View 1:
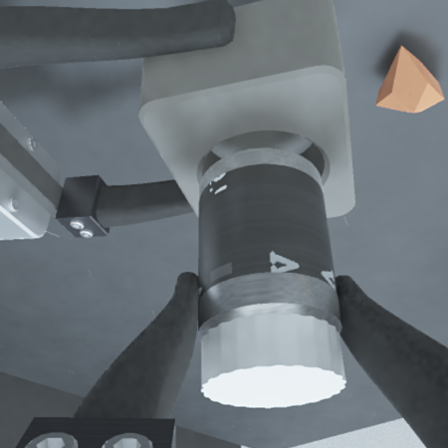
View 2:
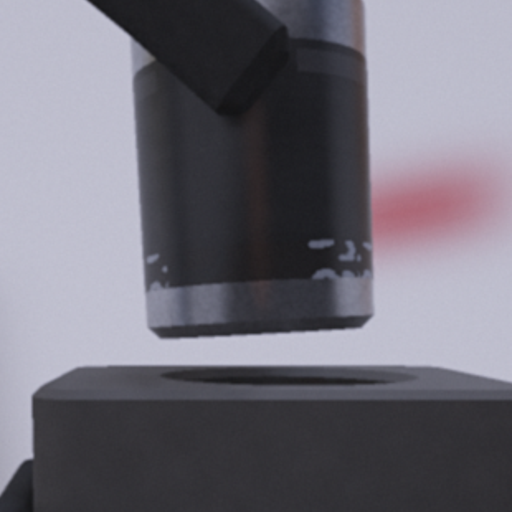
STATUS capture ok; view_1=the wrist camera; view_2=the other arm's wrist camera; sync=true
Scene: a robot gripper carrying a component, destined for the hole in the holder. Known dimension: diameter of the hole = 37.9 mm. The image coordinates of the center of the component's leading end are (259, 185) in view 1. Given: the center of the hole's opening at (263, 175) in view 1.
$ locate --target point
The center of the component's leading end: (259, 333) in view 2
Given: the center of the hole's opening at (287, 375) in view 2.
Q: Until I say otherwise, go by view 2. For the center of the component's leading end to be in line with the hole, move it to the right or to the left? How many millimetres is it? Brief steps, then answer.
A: Leading end at (259, 333), hole at (287, 375)
Gap along the axis ≈ 6.6 mm
Pushed straight in, it lands at (259, 375)
Its miss has a component of 27.7 px to the left
Scale that way ≈ 6.26 px/mm
Offset = 27.7 / 6.26 = 4.4 mm
=> right, 4.4 mm
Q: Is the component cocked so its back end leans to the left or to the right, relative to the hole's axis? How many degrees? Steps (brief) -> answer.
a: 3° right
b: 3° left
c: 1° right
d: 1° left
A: Leading end at (259, 333)
30 mm back along its center line: (251, 139)
If it were straight, that would be at (262, 138)
The difference has a component of 11.1 px to the left
At about 6.48 px/mm, that's 11.1 / 6.48 = 1.7 mm
Its back end leans asin(1.7 / 30) = 3° that way, so its leading end points to the right
=> b
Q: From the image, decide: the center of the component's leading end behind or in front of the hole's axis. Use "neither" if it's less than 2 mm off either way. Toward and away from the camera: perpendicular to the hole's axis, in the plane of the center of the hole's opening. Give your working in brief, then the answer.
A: View 2: leading end at (259, 333), hole at (287, 375)
View 1: leading end at (259, 185), hole at (263, 175)
Let g be the gap along the axis, d the offset away from view 2's camera, and s the offset to the right in view 2
s ≈ -4.4 mm
In view 2 it looks 6.5 mm out along the axis: 1.0 g + 0.07 d = 6.5
In view 1 it looks -1.2 mm across the axis (right is positive): 1.0 d + 0.06 s = -1.2
Solving: g = 6.6 mm, d = -0.9 mm
=> neither
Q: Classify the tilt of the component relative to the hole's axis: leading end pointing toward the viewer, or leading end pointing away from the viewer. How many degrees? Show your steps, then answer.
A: Leading end at (259, 333)
30 mm back along its center line: (251, 139)
If it were straight, that would be at (262, 138)
The difference has a component of 0.6 px away from the viewer
At about 1.29 px/mm, that's 0.6 / 1.29 = 0.5 mm
Its back end leans asin(0.5 / 30) = 1° that way, so its leading end points toward the viewer
=> toward, 1°
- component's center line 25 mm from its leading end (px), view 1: (264, 257)
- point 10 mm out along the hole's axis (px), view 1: (264, 202)
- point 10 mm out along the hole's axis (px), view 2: (288, 312)
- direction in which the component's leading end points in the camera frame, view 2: [0.06, 0.99, 0.11]
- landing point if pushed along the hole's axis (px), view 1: (258, 167)
